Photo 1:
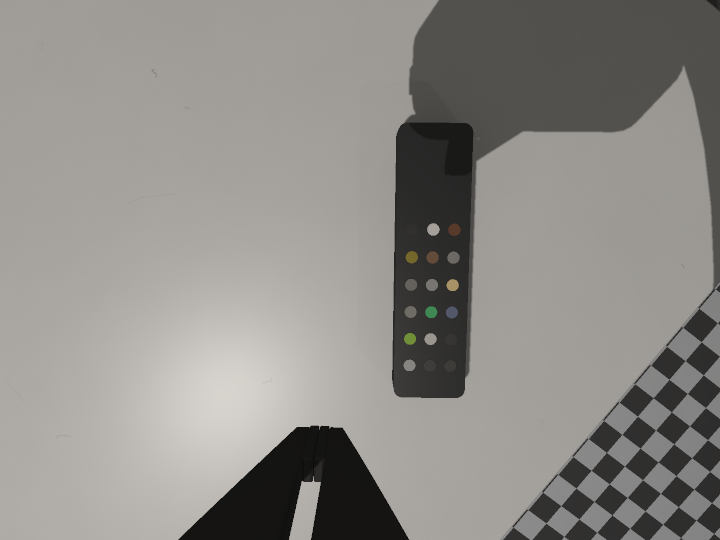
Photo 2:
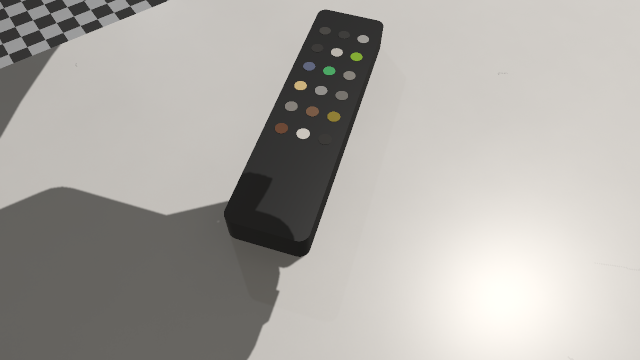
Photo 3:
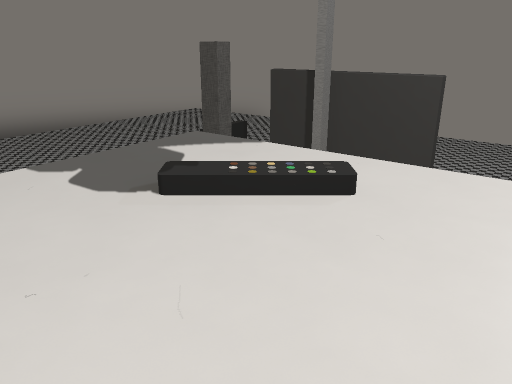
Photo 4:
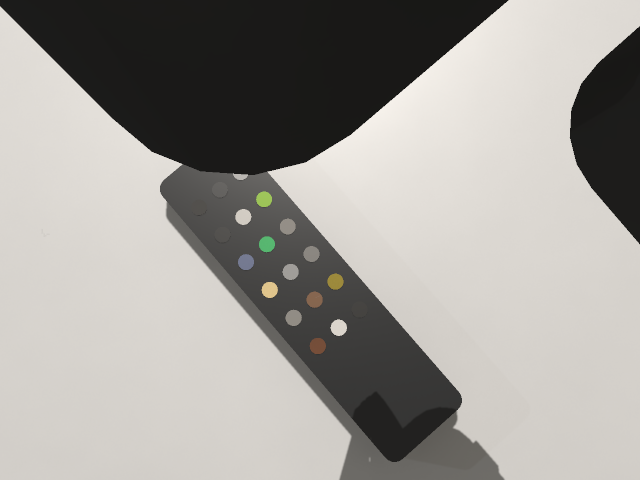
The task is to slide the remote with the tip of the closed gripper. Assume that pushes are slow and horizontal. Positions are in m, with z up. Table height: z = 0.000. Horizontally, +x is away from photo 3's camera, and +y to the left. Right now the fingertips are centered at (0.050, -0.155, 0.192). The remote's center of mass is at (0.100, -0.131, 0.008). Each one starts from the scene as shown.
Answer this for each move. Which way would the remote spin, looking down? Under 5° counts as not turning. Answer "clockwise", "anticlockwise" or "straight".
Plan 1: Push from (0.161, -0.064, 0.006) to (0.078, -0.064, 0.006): anticlockwise
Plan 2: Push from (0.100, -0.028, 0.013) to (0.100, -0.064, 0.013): straight
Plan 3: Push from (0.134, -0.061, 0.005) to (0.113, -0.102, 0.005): anticlockwise
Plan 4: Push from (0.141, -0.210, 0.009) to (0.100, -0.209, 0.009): clockwise
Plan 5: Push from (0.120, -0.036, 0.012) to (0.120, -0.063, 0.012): straight
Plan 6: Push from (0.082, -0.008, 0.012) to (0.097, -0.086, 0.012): straight
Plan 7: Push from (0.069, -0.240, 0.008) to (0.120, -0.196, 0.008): anticlockwise
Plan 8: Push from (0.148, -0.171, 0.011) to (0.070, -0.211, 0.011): clockwise
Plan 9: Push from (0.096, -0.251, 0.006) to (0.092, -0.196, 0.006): straight
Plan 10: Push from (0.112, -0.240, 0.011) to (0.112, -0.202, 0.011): straight
